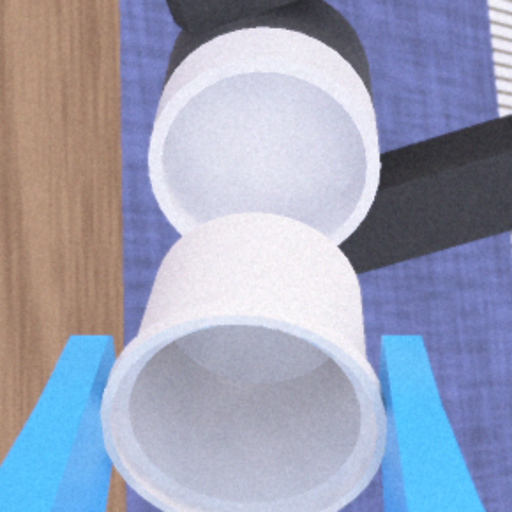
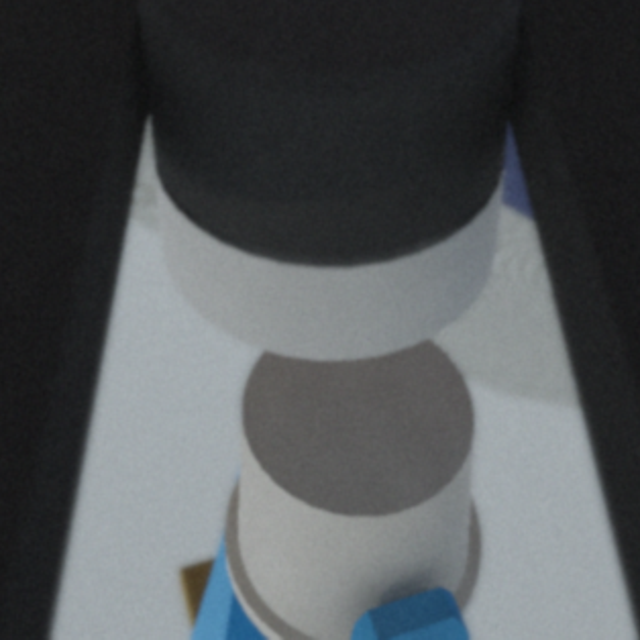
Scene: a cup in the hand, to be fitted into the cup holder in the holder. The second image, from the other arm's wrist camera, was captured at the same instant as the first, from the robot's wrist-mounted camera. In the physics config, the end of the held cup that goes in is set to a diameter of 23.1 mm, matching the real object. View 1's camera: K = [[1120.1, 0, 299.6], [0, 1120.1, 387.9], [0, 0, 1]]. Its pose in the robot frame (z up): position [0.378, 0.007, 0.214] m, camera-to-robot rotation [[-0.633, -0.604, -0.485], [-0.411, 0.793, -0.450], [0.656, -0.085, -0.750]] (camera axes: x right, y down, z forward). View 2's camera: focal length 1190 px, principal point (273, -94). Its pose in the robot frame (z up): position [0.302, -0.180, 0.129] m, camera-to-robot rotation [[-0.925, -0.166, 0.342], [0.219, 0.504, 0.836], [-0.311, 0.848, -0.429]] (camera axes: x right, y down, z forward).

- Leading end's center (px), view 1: (257, 303)
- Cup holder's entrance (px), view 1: (264, 169)
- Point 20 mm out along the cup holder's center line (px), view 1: (260, 253)
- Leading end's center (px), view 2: (357, 406)
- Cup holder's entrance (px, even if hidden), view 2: (327, 224)
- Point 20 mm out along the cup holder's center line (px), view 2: (327, 380)
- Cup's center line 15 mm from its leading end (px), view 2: (353, 499)
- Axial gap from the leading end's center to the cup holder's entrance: 25.3 mm
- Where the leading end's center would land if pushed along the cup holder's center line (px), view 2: (361, 214)
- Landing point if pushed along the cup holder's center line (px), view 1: (263, 192)
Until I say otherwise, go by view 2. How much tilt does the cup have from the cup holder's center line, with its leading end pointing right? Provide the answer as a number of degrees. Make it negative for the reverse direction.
1
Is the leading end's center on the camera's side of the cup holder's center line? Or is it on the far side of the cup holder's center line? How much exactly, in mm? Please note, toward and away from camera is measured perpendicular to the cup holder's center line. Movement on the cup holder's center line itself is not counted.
1.3 mm to the far side
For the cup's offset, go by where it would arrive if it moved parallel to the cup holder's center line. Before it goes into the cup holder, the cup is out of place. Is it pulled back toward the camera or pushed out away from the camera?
Pushed out
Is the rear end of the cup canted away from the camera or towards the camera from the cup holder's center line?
Away
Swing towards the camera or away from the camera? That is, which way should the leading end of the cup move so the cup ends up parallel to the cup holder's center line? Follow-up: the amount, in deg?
2° away
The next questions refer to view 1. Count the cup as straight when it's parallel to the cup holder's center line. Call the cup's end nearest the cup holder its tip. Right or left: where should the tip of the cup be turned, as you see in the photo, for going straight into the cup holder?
left
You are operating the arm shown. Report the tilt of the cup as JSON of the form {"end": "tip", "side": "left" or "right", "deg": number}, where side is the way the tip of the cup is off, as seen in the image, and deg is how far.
{"end": "tip", "side": "right", "deg": 2}
